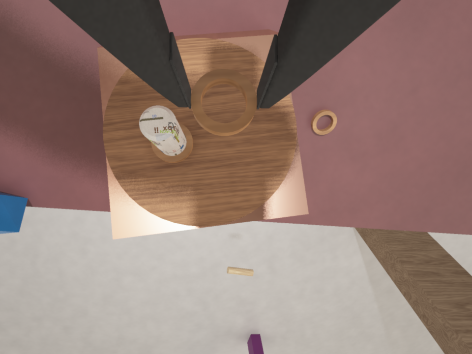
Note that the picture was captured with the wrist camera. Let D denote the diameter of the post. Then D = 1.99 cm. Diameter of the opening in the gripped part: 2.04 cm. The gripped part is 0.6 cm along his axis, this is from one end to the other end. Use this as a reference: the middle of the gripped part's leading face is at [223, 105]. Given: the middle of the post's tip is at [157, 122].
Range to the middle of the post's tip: 15.1 cm
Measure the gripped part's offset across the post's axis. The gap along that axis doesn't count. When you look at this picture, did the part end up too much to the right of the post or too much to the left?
right
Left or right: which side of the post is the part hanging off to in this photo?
right
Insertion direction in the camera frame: [-0.07, 0.09, 0.99]
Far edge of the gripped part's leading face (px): [213, 76]
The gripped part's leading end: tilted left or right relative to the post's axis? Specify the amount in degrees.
Left, 0.1°
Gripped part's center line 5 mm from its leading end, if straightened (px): [224, 101]
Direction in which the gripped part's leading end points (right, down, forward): [-0.07, 0.10, 0.99]
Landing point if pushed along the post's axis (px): [222, 120]
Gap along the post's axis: 22.8 mm
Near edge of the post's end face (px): [161, 135]
